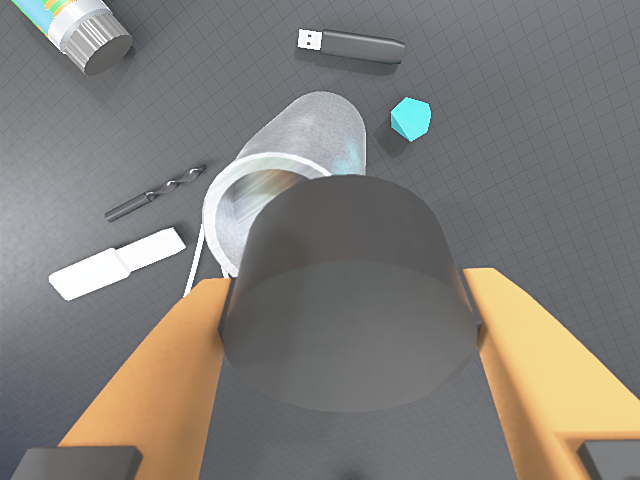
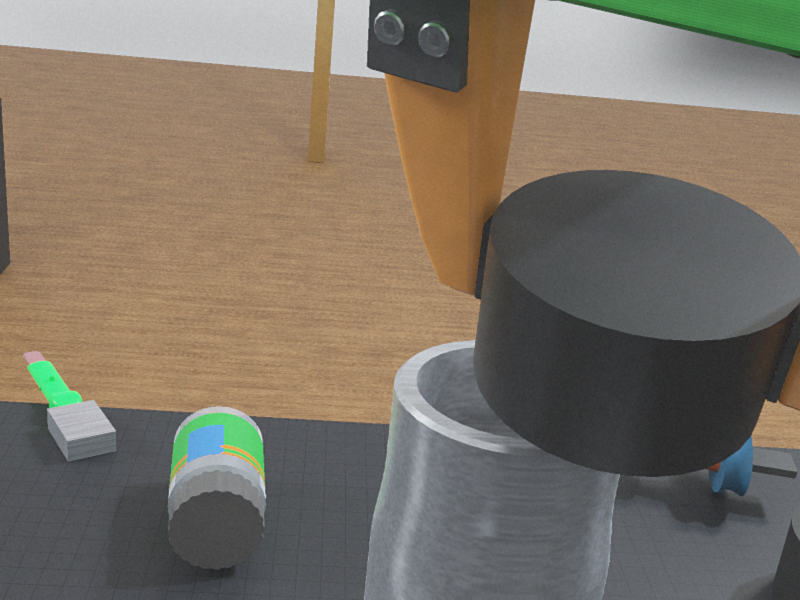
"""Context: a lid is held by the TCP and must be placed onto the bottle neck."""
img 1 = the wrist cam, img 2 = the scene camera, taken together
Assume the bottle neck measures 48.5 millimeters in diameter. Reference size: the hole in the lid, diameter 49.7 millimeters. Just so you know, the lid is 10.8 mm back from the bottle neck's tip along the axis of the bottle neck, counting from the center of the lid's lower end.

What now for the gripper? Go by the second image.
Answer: Swing the lid's back end 13° away from the camera, pivoting on its leading end. Shift the lid 19 mm left and 8 mm away from the camera. Then slide it straight on.
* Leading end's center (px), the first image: (344, 259)
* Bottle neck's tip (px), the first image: (278, 232)
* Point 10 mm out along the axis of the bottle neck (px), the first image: (271, 248)
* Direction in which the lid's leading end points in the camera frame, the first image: [0.02, -0.64, 0.77]
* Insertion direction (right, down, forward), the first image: [0.11, -0.46, 0.88]
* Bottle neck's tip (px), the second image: (512, 389)
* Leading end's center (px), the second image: (613, 375)
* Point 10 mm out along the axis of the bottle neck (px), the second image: (519, 345)
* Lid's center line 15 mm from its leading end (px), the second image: (629, 311)
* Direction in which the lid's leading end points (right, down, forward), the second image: [-0.06, 0.81, 0.58]
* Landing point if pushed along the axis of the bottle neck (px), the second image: (604, 424)
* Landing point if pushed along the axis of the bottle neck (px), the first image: (345, 241)

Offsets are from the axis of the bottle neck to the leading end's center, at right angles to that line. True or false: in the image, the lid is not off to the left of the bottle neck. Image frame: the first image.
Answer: True

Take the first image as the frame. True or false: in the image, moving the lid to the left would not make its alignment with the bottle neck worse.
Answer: True
